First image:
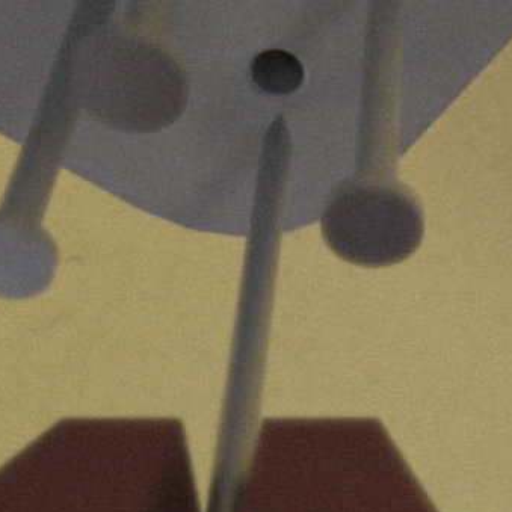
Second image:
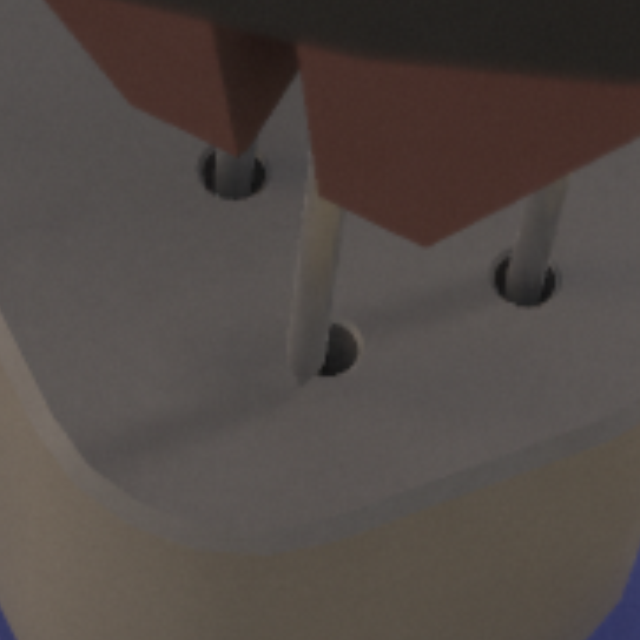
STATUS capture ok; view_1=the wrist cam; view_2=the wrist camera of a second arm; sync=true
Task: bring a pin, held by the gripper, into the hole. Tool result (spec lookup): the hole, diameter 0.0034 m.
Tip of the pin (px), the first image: [280, 114]
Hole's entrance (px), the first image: [277, 74]
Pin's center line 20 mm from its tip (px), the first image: [250, 335]
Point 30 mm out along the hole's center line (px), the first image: [221, 427]
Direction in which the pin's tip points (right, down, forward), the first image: [0.00, -0.74, 0.67]
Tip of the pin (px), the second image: [301, 384]
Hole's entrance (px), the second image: [327, 345]
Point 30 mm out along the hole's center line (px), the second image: [380, 17]
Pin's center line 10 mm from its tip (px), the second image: [314, 291]
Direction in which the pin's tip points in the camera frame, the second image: [-0.16, 0.39, 0.91]
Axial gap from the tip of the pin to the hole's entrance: 0.2 mm
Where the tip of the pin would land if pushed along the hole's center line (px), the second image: [301, 386]
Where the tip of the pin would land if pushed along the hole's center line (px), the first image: [280, 113]
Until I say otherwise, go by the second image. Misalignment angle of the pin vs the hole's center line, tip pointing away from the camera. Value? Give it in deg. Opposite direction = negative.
2
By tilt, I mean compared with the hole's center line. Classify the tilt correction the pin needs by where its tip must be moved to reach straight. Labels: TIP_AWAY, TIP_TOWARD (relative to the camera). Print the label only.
TIP_TOWARD
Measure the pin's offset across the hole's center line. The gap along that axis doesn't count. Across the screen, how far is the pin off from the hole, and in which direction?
1.0 mm to the left
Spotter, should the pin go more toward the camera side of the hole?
No
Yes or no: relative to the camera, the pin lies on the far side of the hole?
No
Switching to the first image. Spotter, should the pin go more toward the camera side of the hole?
Yes
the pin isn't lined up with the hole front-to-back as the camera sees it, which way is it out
back, away from the camera
